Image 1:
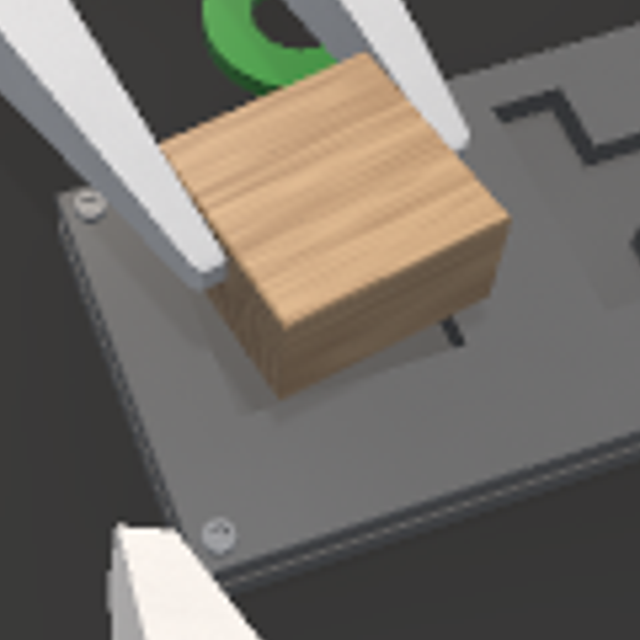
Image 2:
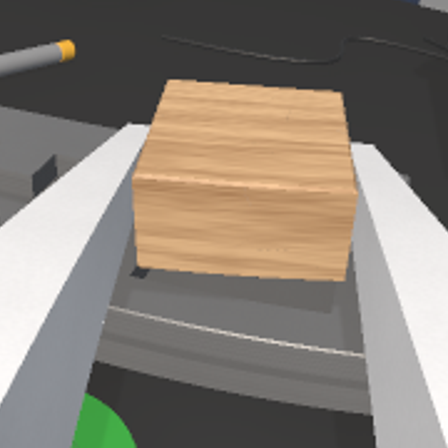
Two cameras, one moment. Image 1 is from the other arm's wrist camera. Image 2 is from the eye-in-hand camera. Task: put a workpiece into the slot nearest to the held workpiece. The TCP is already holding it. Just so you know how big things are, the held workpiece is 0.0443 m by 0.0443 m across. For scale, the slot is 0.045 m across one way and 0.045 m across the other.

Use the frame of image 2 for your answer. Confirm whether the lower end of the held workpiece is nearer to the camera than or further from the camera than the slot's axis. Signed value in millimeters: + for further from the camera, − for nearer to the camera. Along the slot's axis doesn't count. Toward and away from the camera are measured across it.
1
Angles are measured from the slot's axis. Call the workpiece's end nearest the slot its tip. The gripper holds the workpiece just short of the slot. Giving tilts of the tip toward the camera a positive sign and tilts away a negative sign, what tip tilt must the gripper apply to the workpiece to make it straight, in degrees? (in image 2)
+5.1°
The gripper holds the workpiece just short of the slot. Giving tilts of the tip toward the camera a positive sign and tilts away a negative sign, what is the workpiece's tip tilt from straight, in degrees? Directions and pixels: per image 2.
-5.1°
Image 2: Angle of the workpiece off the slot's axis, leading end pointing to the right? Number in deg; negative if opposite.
0.9
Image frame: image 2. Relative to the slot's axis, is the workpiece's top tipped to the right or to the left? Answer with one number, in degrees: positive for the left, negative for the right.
0.9
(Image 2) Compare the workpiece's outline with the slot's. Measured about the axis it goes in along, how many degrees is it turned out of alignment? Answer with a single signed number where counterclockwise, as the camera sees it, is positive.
+9.6 degrees
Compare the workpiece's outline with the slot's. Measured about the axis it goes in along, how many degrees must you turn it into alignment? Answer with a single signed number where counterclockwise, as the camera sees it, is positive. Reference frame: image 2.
-9.6 degrees
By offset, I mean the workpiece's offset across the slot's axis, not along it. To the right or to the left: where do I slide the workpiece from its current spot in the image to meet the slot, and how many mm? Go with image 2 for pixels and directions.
To the right, 1 mm
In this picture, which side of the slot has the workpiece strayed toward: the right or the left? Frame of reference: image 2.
It has strayed toward the left.
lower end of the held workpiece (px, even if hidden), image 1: x=319, y=261
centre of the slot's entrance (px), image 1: x=308, y=279
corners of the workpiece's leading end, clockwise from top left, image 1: x=162, y=227, x=354, y=138, x=484, y=297, x=280, y=398
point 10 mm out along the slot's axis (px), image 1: x=313, y=252
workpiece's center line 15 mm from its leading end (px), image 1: x=325, y=212
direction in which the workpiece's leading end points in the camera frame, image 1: [0.05, 0.54, 0.84]
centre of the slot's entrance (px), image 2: x=249, y=241
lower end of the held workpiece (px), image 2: x=245, y=216
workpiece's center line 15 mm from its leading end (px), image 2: x=248, y=164
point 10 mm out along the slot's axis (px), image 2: x=251, y=206
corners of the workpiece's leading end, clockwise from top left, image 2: x=170, y=161, x=329, y=173, x=340, y=281, x=141, y=267
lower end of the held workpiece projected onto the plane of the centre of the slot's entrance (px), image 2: x=244, y=239
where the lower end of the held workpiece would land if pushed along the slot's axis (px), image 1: x=315, y=279
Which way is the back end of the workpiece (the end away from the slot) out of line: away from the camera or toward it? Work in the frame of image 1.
Away from the camera
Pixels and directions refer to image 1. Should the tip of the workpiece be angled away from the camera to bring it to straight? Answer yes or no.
yes
